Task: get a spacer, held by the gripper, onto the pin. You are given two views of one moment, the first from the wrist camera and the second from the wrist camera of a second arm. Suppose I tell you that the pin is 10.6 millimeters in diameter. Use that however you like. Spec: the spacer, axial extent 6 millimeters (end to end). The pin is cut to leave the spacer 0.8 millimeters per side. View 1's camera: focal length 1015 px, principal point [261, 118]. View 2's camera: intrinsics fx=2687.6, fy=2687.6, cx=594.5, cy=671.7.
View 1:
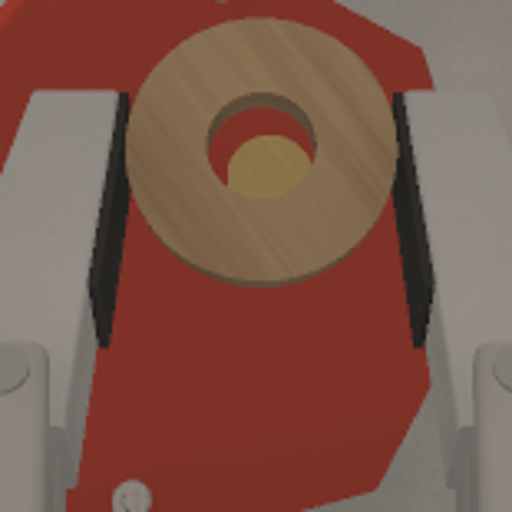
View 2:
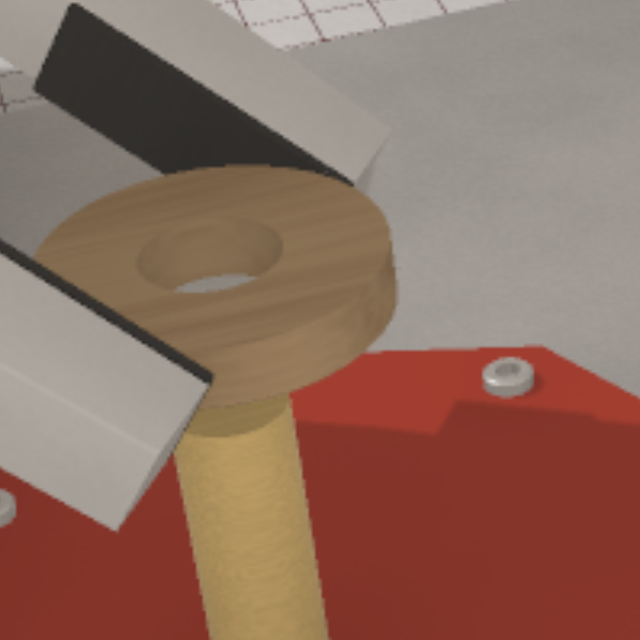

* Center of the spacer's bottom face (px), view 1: [261, 157]
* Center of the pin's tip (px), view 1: [270, 176]
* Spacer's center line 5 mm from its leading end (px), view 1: [261, 145]
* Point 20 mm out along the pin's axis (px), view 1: [272, 130]
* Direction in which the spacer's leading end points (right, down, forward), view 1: [0.00, 0.29, 0.96]
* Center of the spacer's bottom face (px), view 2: [220, 312]
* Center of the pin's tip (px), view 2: [227, 402]
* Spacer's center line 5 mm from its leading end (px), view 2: [211, 260]
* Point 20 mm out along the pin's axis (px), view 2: [190, 194]
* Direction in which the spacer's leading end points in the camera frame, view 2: [0.06, 0.77, 0.63]
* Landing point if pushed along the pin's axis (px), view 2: [234, 395]
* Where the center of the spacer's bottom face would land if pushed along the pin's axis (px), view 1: [261, 174]

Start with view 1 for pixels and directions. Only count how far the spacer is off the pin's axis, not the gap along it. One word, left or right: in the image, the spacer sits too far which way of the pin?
left

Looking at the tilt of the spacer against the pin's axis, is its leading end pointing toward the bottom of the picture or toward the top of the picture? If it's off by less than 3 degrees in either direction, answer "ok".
ok
